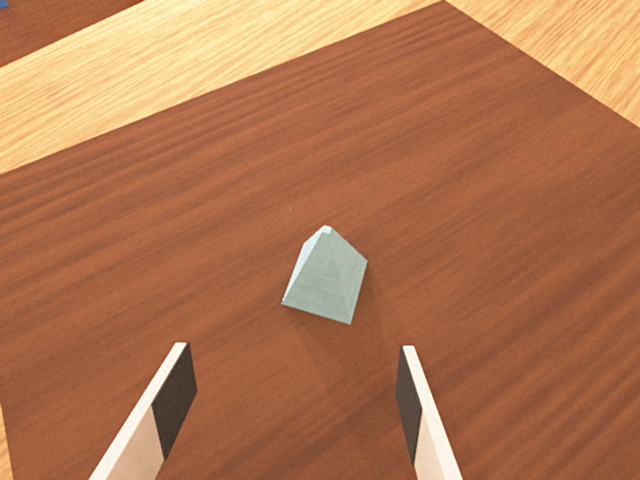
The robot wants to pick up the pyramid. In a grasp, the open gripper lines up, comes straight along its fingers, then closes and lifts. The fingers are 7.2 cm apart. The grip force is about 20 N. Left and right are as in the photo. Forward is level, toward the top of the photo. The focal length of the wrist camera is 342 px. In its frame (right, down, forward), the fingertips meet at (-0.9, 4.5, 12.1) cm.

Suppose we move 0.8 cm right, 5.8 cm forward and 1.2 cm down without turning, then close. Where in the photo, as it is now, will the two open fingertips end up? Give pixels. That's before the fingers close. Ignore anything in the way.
(241, 240) and (396, 241)

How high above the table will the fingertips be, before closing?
3.0 cm

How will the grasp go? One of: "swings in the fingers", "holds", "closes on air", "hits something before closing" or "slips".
holds
